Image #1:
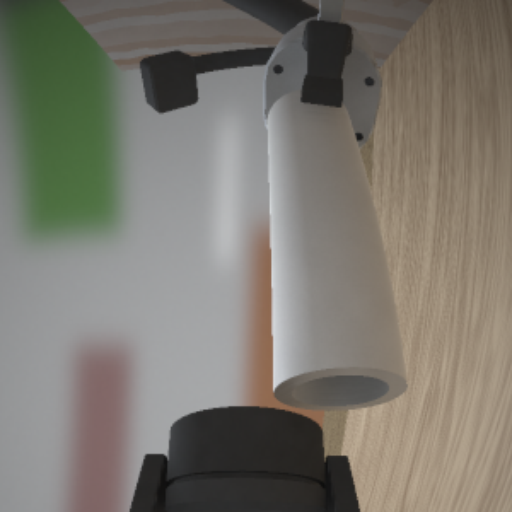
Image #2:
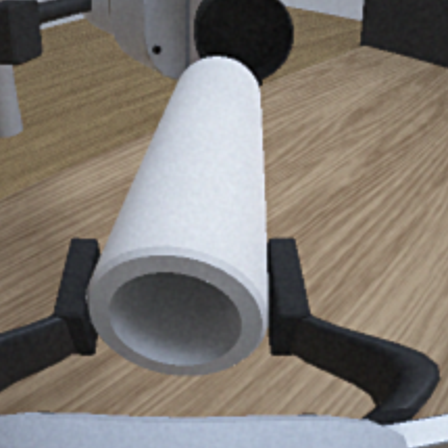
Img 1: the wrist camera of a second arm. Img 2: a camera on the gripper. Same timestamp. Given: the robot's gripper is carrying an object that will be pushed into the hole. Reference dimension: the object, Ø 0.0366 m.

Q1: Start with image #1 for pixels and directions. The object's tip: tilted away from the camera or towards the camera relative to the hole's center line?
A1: Away
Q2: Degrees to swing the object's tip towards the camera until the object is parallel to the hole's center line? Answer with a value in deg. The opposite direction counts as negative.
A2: 6
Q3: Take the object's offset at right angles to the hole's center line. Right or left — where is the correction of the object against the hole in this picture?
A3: Left
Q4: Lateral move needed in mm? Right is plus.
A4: -27 mm
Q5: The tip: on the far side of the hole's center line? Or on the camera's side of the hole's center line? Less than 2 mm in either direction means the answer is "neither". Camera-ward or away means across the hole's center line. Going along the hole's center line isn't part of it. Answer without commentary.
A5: Camera's side
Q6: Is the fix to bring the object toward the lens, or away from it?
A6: Away from the lens, 9 mm.
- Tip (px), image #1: [340, 392]
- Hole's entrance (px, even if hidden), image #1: [246, 435]
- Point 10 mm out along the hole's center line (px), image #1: [246, 402]
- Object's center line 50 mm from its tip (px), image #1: [327, 246]
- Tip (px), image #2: [217, 98]
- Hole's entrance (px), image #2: [244, 35]
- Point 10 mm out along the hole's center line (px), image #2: [247, 41]
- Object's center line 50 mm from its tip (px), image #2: [207, 148]
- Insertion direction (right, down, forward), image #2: [-0.01, -0.49, 0.87]
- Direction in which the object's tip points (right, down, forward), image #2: [0.11, -0.49, 0.87]
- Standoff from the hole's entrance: 8 mm
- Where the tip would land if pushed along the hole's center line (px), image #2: [216, 91]
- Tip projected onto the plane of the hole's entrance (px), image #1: [343, 421]
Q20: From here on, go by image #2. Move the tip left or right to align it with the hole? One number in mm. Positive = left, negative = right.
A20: -18
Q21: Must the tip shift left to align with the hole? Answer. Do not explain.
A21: No
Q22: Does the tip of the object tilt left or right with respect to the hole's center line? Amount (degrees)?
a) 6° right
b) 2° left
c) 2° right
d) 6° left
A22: a
